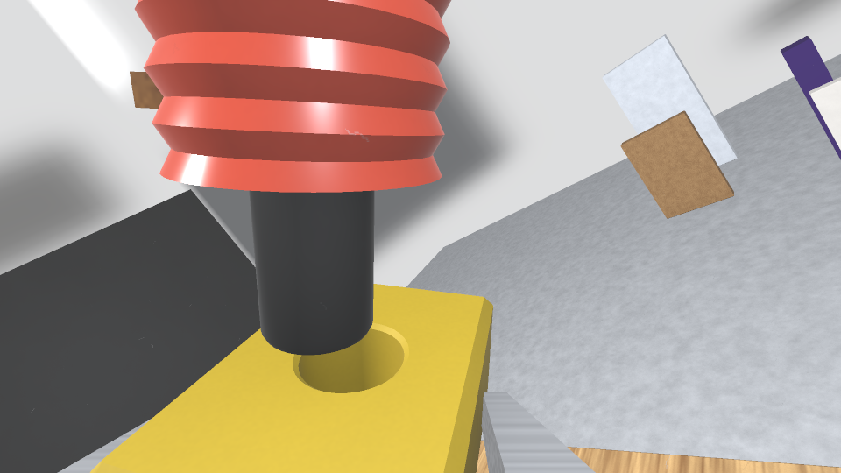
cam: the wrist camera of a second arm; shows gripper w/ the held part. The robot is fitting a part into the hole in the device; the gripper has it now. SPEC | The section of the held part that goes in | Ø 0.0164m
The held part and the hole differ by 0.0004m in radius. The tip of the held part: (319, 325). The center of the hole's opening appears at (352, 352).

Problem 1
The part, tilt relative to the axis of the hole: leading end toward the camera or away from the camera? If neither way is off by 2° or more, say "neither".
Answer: neither

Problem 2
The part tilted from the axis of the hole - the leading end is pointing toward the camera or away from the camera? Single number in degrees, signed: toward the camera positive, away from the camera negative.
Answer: 1
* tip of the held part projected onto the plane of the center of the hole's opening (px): (322, 361)
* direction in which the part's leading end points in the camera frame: [-0.05, 0.96, 0.29]

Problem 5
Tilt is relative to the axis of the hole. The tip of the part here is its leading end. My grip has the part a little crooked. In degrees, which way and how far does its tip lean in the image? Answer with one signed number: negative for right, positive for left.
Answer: 3°

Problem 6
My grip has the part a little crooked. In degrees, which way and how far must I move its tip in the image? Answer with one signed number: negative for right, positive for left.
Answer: -3°
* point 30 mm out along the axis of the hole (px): (339, 169)
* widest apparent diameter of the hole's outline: 107 px
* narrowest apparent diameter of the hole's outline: 63 px

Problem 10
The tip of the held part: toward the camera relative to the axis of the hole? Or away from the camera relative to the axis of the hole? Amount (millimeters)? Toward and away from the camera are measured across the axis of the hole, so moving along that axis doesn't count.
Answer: toward, 1.2 mm

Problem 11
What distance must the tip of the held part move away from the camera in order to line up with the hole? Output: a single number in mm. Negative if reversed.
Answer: 1.2
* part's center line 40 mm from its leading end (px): (309, 34)
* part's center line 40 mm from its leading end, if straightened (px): (289, 31)
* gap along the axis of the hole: 6.7 mm
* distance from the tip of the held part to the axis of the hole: 4.9 mm
